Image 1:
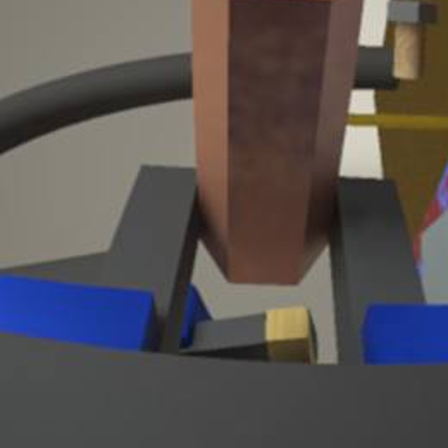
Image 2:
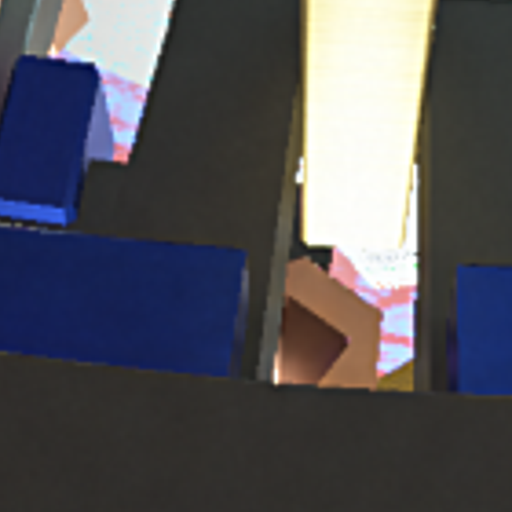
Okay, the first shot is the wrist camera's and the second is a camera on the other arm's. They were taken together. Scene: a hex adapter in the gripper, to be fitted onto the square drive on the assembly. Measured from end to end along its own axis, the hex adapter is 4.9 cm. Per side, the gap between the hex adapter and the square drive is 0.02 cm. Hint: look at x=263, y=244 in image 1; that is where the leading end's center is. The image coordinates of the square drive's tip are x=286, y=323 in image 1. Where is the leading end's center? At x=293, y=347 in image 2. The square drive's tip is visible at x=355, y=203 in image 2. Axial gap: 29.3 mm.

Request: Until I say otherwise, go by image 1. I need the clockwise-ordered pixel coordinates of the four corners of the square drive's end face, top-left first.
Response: x=267, y=309, x=306, y=306, x=307, y=337, x=265, y=340
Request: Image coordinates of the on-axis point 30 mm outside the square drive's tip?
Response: x=266, y=221
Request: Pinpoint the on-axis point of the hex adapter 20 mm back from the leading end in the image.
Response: x=268, y=154
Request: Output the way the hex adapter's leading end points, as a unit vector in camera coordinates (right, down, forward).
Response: [-0.05, 0.81, 0.59]
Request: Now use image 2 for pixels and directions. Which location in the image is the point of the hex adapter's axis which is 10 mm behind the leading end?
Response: x=289, y=369
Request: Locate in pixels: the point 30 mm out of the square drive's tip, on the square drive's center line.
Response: x=345, y=352
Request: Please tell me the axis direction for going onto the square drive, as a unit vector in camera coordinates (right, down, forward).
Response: [0.05, -0.70, -0.71]
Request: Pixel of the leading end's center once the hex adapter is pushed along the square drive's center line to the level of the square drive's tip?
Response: x=290, y=201
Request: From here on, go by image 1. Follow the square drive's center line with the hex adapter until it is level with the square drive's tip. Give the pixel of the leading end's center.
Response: x=285, y=343
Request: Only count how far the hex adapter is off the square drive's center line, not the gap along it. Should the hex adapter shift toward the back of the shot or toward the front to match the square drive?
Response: Toward the back
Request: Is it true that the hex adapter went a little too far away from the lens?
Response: No
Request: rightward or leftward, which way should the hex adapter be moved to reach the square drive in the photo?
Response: rightward
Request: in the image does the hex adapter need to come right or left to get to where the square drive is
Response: right
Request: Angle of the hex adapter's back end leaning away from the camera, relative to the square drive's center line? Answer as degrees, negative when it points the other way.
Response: -6
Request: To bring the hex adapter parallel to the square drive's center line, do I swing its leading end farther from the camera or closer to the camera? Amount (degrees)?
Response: 6° closer
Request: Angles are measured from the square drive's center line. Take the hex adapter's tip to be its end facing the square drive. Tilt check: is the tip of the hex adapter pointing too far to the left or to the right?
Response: left
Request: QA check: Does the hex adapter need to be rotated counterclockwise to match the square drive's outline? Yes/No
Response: No
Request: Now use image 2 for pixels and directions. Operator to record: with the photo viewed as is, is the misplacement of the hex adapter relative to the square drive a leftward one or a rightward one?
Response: Leftward
